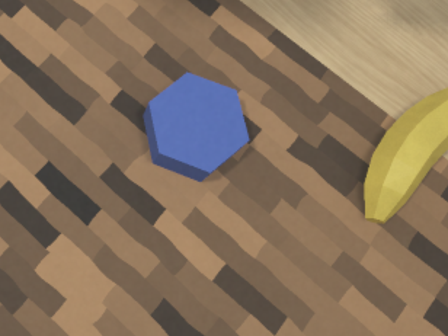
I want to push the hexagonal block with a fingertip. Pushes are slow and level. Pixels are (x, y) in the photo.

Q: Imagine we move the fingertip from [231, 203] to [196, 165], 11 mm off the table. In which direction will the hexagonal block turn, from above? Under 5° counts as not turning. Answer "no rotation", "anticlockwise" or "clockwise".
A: clockwise
